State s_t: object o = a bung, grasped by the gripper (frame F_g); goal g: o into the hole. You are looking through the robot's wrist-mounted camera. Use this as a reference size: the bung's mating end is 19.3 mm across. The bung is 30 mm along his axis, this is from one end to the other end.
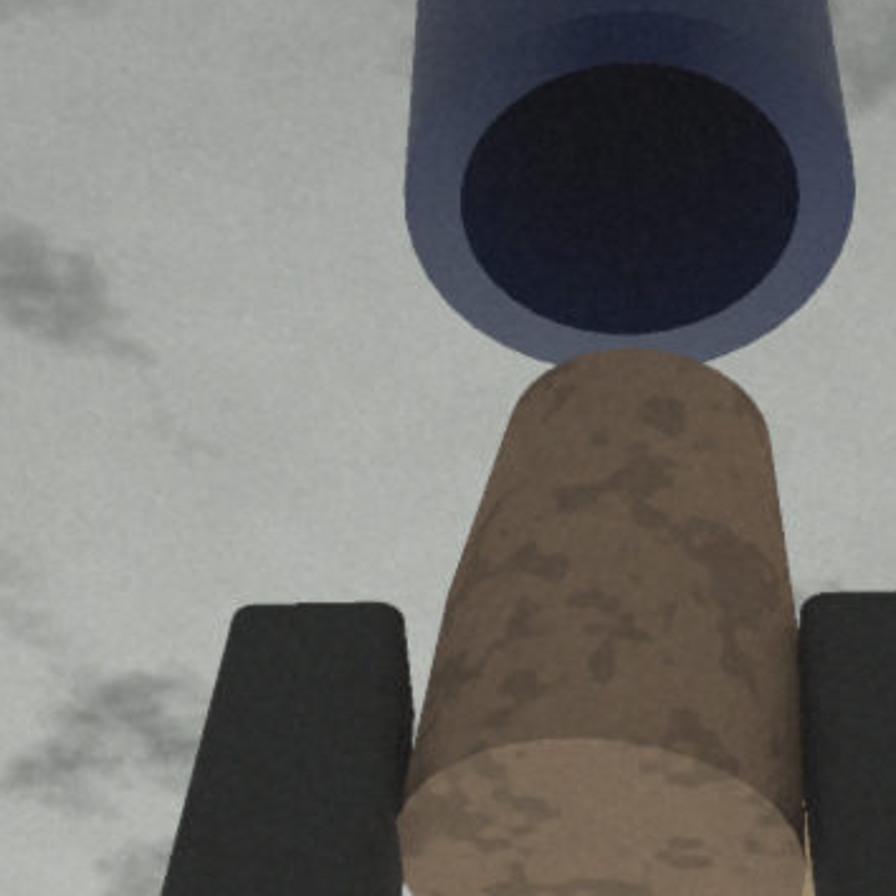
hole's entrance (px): (629, 206)
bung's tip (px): (638, 446)
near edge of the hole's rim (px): (623, 62)
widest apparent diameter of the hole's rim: 339 px
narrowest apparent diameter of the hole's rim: 271 px
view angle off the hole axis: 38 degrees
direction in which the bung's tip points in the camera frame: [0.08, -0.74, 0.67]
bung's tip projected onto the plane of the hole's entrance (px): (634, 336)
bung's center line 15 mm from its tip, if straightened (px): (647, 640)
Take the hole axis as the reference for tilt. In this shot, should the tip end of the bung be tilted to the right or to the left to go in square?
It should be tilted to the left.
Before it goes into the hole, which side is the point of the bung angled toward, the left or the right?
It's angled toward the right.
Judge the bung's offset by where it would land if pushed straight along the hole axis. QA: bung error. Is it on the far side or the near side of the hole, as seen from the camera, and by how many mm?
Far side, 10 mm
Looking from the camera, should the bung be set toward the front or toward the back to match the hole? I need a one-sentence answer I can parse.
It should be set toward the front.
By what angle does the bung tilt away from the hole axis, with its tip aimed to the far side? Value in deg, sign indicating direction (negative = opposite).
0
